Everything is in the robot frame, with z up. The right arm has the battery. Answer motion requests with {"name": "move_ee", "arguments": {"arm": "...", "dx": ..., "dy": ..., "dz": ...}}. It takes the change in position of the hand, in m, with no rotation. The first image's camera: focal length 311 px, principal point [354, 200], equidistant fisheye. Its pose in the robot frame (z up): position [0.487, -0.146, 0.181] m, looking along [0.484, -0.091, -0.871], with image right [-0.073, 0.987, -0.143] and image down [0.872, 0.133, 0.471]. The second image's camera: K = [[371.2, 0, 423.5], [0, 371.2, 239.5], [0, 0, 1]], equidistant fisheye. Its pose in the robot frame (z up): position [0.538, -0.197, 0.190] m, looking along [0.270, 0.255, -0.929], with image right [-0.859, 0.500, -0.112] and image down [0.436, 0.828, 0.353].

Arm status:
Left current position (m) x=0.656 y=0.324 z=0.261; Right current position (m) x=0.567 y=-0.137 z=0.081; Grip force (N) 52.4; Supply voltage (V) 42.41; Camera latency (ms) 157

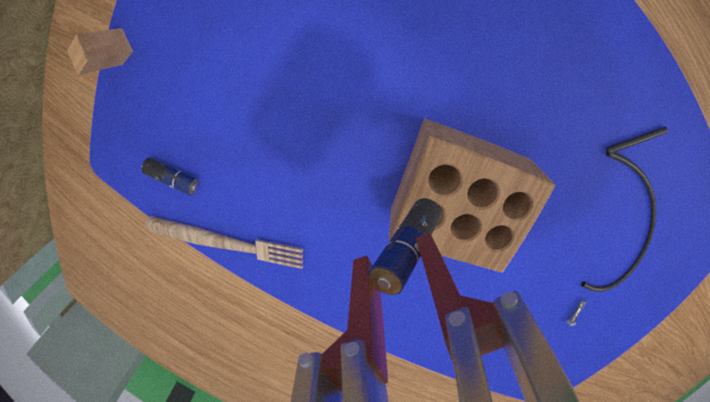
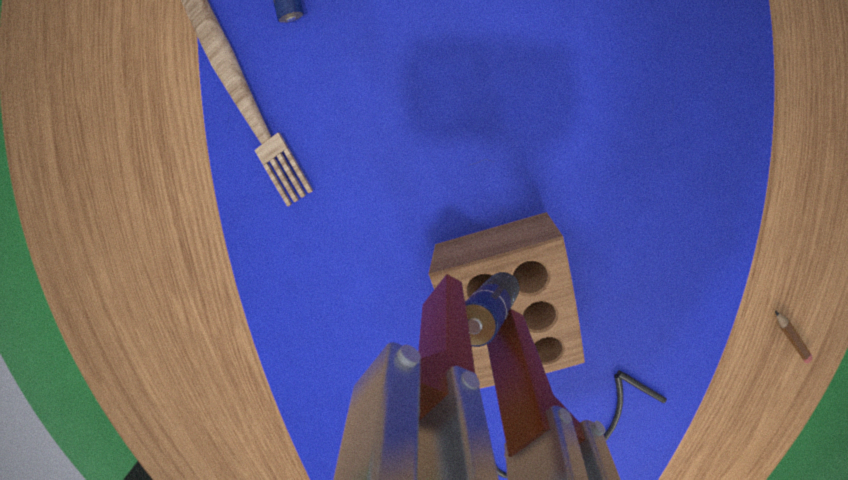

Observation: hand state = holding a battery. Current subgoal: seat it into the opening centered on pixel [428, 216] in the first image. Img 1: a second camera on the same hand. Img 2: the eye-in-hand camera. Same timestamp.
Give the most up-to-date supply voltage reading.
42.41 V

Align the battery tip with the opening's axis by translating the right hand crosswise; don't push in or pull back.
{"name": "move_ee", "arguments": {"arm": "right", "dx": 0.010, "dy": 0.004, "dz": 0.000}}
